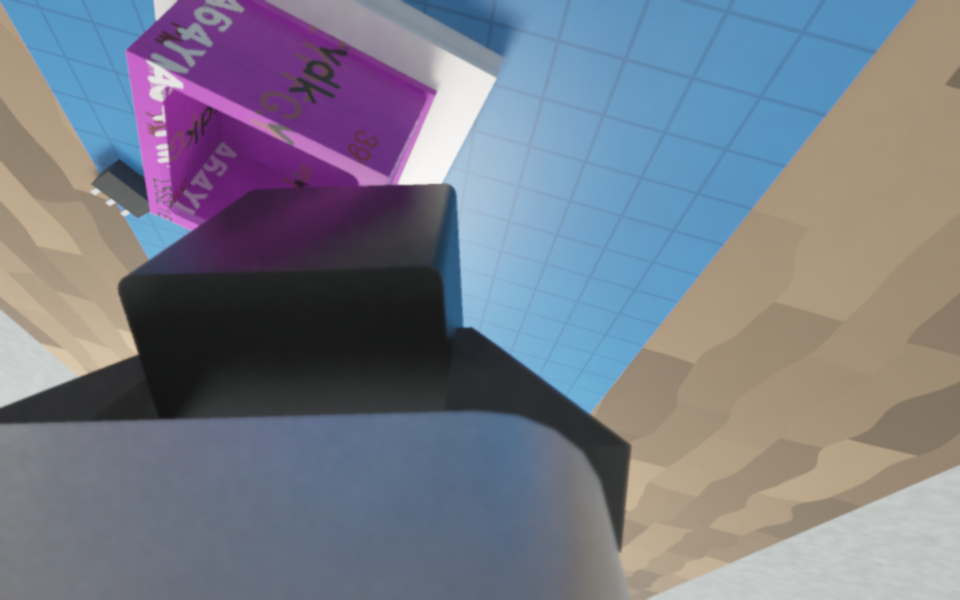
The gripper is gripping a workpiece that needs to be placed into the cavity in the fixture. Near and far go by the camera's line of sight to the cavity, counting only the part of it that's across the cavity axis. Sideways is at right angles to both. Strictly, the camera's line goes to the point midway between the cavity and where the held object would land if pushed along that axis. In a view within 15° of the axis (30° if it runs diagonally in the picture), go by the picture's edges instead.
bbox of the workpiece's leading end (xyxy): [242, 182, 465, 372]
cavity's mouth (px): (254, 197)
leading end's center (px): (362, 284)
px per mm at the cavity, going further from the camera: 1.7
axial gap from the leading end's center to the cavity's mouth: 23.1 mm
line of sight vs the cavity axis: 57°
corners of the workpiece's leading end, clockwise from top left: (242, 189), (456, 182), (465, 366), (280, 372)
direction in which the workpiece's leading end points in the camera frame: [0.00, -0.42, 0.91]

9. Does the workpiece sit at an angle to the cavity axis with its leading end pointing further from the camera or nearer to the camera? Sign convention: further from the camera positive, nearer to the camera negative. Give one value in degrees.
+33

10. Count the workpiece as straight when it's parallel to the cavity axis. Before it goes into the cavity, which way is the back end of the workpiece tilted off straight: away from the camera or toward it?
The back end is tilted 33° toward the camera.
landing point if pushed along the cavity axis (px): (388, 226)
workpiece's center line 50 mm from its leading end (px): (317, 378)

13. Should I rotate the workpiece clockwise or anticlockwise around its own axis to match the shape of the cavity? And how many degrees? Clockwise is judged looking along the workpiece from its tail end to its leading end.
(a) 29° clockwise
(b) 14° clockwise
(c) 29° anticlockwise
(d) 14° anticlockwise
a

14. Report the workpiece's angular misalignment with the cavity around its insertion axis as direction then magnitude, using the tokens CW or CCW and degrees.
CCW 29
